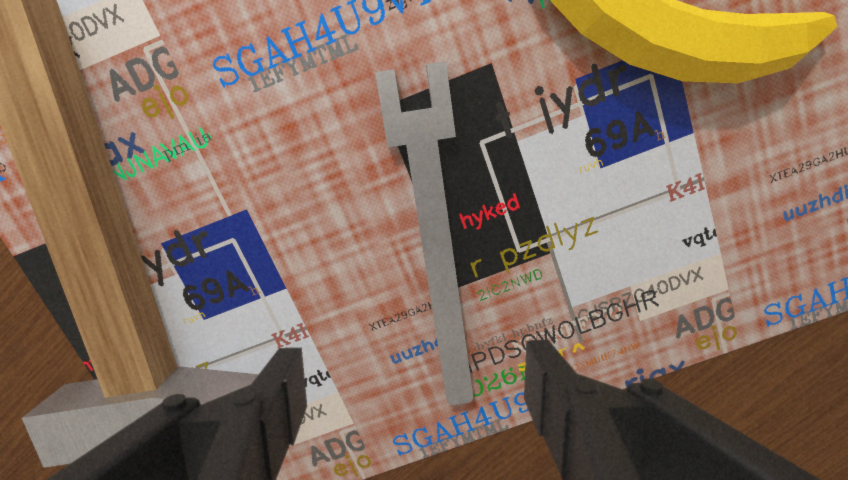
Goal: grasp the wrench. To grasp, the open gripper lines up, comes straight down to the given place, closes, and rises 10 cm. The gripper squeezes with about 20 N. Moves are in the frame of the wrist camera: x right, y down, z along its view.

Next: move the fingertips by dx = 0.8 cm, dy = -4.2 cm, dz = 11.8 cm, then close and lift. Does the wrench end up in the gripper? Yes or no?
Yes

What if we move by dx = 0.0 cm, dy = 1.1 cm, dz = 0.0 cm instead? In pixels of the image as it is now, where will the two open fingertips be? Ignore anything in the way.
(304, 415) and (524, 408)

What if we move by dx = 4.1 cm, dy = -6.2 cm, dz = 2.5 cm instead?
(444, 173) and (628, 169)

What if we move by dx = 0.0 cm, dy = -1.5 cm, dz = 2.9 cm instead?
(326, 309) and (506, 303)

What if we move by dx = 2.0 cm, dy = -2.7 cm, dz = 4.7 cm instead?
(389, 271) and (551, 267)

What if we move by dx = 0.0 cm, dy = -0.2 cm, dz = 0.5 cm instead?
(309, 364) and (521, 357)

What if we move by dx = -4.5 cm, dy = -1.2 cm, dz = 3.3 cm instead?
(202, 316) and (380, 311)

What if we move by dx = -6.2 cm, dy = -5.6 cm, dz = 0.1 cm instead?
(89, 181) and (311, 177)
